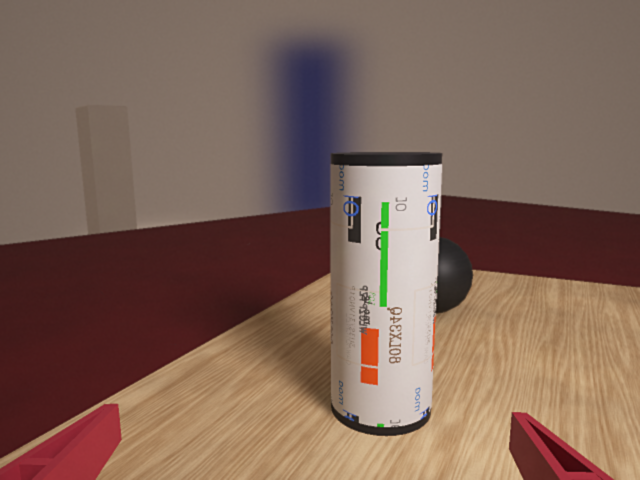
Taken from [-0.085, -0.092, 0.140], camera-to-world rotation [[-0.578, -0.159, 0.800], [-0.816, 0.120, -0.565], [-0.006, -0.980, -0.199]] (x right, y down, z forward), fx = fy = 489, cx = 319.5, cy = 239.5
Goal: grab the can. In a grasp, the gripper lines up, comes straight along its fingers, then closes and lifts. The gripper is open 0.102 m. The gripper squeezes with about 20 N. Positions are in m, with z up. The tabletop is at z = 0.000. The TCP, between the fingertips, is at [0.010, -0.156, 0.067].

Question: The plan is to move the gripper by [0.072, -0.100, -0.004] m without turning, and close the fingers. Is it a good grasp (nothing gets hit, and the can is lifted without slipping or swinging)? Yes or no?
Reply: Yes

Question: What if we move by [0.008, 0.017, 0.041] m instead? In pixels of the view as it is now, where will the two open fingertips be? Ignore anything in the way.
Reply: [25, 277] and [449, 281]

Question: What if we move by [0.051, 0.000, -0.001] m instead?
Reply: [83, 358] and [376, 362]

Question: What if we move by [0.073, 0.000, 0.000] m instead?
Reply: [72, 335] and [338, 339]

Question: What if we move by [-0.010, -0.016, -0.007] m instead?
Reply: [194, 443] and [580, 452]

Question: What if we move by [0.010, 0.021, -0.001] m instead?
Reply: [24, 435] and [421, 445]

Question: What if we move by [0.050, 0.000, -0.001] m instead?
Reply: [84, 359] and [379, 364]

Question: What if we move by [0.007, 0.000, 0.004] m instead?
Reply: [112, 396] and [486, 403]
